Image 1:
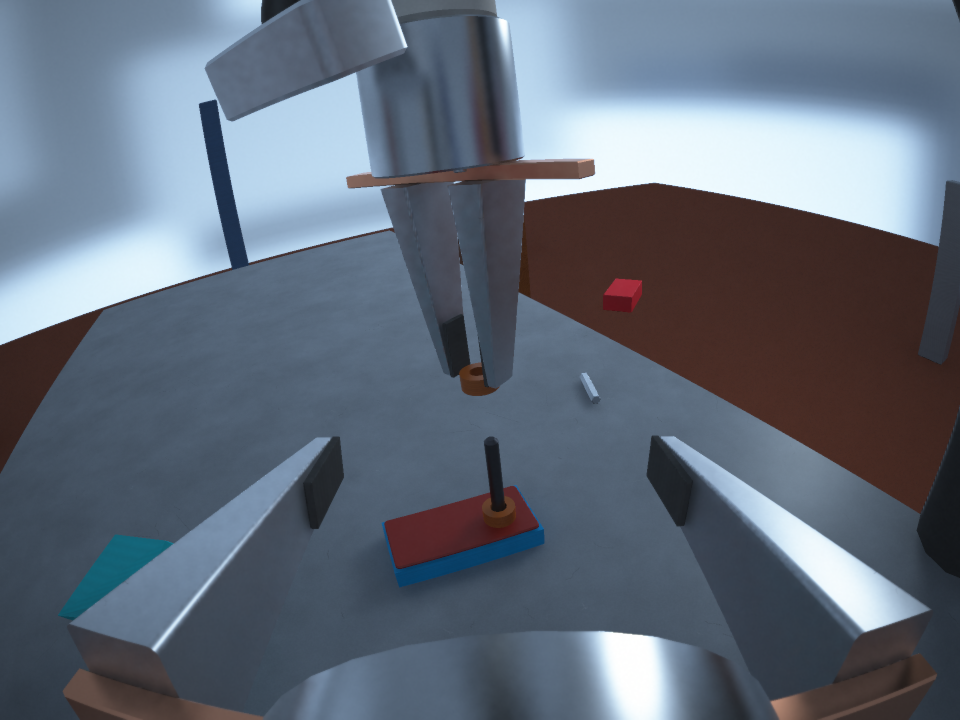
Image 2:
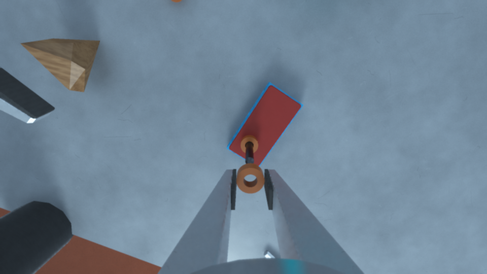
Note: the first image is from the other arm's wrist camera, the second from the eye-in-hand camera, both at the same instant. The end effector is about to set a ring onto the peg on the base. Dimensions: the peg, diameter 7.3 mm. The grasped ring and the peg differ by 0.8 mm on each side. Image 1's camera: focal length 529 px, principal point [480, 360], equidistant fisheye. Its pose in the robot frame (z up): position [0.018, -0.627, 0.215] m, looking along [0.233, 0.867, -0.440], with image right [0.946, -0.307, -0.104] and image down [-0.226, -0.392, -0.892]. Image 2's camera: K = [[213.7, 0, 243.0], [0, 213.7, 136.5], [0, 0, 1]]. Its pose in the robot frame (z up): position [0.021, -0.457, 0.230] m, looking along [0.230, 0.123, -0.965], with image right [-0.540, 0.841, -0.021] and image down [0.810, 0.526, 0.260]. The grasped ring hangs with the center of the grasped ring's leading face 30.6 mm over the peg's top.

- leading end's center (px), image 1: [480, 386]
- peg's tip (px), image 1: [490, 438]
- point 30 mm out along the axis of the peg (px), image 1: [484, 385]
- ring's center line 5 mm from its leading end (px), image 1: [479, 377]
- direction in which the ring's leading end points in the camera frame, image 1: [0.12, 0.90, 0.43]
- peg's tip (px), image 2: [249, 162]
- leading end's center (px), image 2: [250, 175]
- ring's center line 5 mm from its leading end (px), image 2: [250, 178]
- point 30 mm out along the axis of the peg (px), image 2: [249, 178]
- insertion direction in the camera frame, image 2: [0.02, -0.26, 0.97]
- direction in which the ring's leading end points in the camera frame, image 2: [0.00, -0.26, 0.97]
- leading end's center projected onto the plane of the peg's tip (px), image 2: [249, 159]
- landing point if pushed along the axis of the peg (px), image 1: [487, 441]

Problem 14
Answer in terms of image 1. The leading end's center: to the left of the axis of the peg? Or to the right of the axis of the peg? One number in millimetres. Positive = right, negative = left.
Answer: -2

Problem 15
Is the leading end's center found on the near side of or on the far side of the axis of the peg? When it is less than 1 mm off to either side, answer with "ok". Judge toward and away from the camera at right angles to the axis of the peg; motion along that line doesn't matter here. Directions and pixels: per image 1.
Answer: near side
